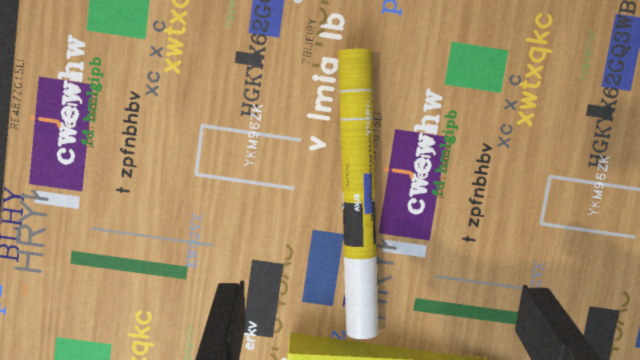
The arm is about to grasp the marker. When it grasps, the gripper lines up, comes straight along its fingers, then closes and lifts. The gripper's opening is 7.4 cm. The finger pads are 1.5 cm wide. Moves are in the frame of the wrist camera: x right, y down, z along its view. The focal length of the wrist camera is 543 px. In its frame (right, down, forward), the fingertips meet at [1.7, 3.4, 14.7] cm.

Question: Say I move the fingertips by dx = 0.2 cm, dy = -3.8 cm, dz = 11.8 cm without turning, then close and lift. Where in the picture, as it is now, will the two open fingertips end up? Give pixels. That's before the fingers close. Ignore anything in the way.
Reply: [282, 169] and [433, 172]

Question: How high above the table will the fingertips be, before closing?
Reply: 0.9 cm

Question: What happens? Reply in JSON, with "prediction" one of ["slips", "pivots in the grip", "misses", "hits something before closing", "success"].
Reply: {"prediction": "success"}

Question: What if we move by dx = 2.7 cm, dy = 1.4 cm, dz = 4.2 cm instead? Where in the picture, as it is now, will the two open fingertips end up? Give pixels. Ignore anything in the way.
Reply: [340, 316] and [552, 319]
